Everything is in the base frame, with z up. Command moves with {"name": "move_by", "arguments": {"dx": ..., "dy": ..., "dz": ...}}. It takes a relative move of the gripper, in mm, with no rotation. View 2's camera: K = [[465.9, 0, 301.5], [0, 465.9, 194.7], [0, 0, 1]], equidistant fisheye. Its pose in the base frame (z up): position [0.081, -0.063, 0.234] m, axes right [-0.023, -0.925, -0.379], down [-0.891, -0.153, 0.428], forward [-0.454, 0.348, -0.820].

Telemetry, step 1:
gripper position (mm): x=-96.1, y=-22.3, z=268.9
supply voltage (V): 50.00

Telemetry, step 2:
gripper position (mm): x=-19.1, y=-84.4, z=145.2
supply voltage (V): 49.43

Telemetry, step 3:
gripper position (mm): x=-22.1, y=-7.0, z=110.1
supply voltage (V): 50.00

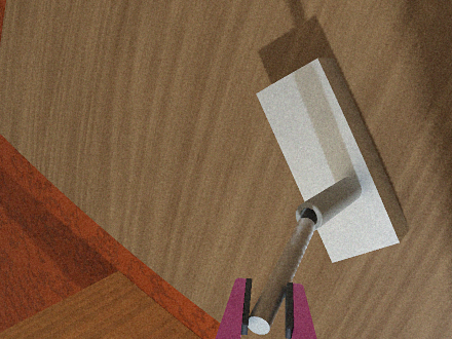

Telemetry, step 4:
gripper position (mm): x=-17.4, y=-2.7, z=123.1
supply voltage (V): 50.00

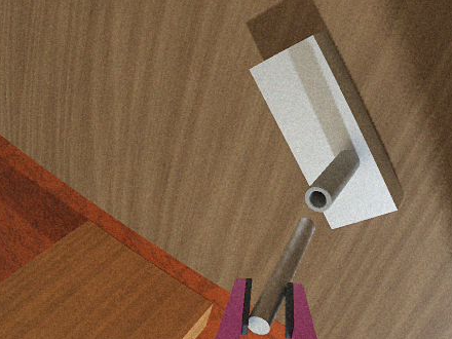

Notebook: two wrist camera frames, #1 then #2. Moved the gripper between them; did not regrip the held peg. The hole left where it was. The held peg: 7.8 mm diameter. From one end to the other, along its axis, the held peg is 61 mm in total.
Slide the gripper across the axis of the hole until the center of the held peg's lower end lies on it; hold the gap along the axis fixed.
{"name": "move_by", "arguments": {"dx": 4.4, "dy": 0.9, "dz": 0.0}}
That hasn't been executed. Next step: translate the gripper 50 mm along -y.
{"name": "move_by", "arguments": {"dx": 0.0, "dy": -50.0, "dz": 0.0}}
